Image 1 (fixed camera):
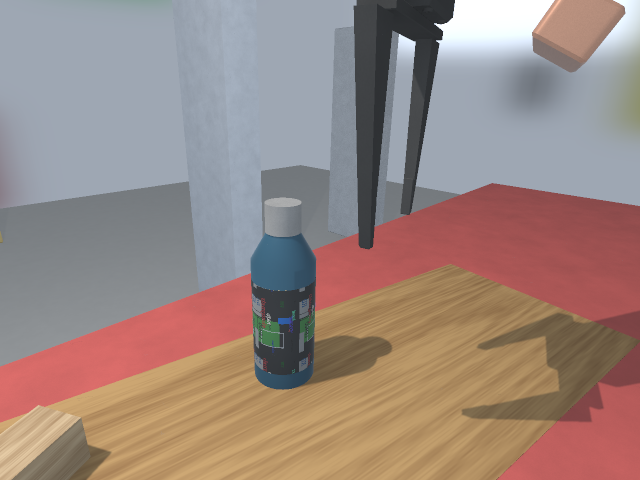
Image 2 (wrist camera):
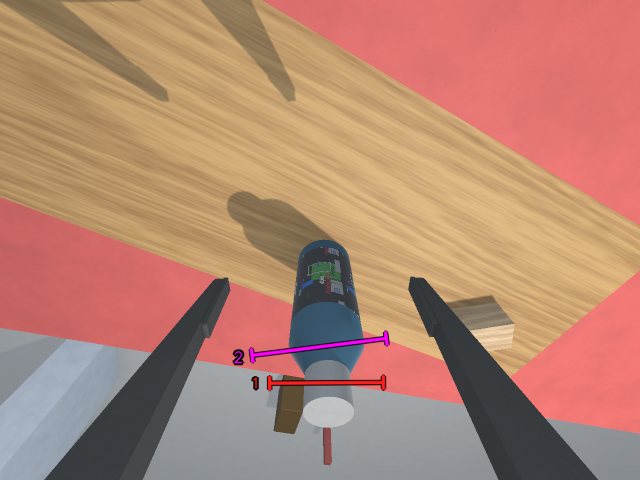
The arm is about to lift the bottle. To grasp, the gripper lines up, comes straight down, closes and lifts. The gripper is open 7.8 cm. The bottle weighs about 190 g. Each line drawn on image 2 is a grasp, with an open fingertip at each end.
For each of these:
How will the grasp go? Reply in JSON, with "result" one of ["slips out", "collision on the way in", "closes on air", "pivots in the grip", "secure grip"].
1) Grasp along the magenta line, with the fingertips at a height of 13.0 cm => {"result": "closes on air"}
